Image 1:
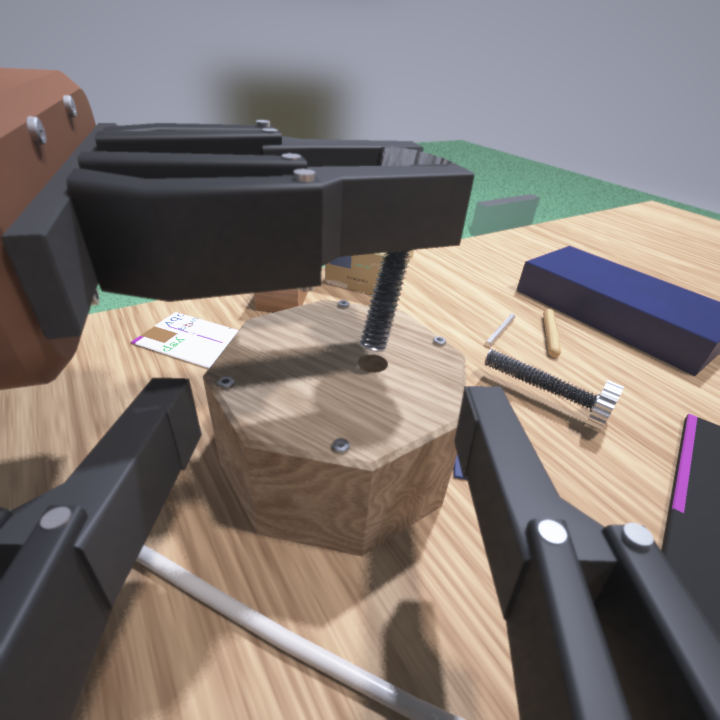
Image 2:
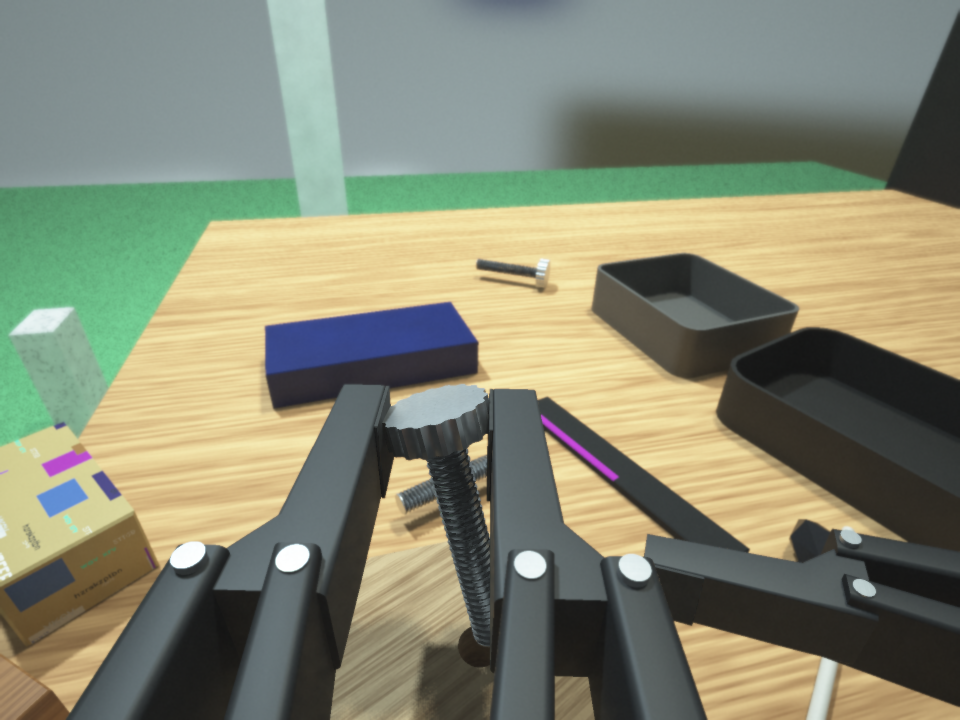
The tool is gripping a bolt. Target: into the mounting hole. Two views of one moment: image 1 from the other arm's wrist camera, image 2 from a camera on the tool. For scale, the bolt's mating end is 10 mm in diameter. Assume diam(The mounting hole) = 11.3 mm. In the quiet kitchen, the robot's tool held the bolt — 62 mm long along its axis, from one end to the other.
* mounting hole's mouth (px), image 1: (372, 363)
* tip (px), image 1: (372, 347)
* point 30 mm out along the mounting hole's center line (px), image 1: (380, 290)
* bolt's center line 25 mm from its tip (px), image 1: (391, 276)
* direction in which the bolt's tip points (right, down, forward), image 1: [-0.24, 0.92, 0.30]
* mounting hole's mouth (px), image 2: (479, 645)
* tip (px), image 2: (493, 632)
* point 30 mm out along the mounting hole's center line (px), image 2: (482, 572)
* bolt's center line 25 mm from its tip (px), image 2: (471, 547)
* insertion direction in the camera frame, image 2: [-0.02, 0.85, 0.53]
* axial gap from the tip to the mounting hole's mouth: 9.7 mm
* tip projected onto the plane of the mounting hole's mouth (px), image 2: (491, 654)
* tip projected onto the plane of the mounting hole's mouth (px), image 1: (370, 369)

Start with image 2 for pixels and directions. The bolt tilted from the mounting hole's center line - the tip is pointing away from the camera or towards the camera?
towards

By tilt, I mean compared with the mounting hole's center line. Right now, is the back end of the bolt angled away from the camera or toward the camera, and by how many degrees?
Away from the camera, 15 degrees

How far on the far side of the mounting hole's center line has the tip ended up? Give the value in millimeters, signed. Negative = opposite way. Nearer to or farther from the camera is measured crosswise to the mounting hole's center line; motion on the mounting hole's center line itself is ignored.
-2.1

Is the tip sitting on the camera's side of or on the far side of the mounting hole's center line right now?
camera's side

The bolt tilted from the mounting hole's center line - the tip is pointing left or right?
right

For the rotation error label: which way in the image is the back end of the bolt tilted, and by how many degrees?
Left, 15°

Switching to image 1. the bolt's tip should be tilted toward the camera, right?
no
